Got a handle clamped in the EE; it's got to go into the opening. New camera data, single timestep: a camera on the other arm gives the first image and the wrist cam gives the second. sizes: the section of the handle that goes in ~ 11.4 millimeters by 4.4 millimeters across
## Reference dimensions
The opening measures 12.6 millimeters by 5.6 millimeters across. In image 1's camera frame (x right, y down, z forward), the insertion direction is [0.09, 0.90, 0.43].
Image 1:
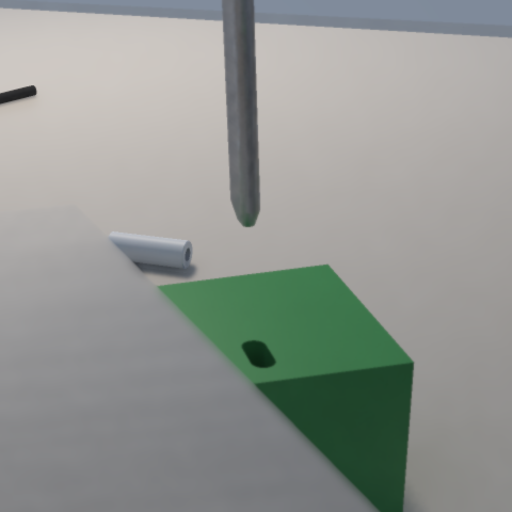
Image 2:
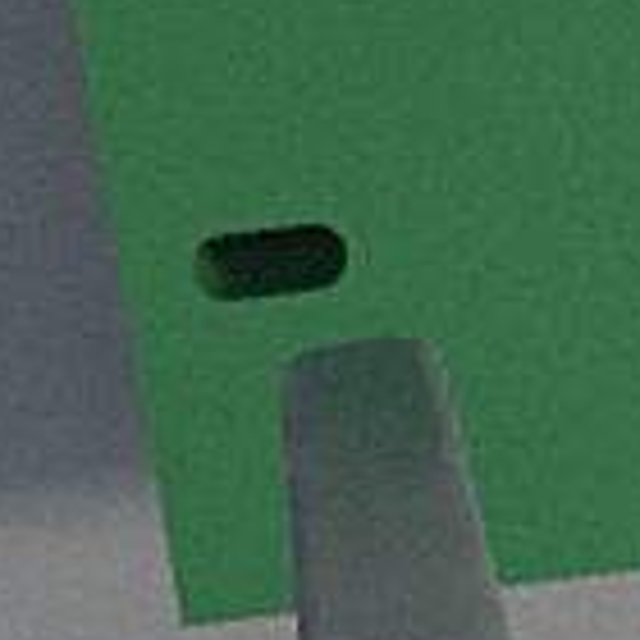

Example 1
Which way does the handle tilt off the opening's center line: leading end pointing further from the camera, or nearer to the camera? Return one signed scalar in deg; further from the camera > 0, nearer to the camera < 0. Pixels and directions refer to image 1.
-2
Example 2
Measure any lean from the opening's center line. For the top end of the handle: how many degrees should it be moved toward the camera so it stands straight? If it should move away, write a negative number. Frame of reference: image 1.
+2°
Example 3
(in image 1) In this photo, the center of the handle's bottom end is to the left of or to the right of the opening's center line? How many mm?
left, 2.6 mm
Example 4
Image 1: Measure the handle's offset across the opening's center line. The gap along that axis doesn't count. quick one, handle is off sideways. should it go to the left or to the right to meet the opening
to the right
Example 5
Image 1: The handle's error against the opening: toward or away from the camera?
Away
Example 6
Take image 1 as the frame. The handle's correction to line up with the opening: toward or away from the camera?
Toward
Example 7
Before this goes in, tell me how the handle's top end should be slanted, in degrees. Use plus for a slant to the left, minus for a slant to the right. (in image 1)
-2°
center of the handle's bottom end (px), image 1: (245, 221)
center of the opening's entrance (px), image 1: (258, 353)
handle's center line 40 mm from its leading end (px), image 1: (238, 35)
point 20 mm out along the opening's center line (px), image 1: (258, 272)
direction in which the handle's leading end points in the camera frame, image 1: [0.12, 0.91, 0.40]
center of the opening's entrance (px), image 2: (269, 262)
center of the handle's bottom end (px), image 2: (358, 359)
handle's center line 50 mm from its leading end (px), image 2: (401, 624)
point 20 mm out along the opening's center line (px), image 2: (266, 340)
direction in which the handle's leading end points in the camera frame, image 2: [-0.06, -0.42, 0.90]
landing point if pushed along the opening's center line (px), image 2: (352, 243)
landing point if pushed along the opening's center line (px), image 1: (246, 340)
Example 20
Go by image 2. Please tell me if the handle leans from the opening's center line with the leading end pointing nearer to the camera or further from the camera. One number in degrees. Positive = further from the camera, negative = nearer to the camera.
1
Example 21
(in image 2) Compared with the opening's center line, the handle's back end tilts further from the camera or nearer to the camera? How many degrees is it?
nearer, 1 deg
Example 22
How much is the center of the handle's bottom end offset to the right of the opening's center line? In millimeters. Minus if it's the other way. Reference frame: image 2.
6.6
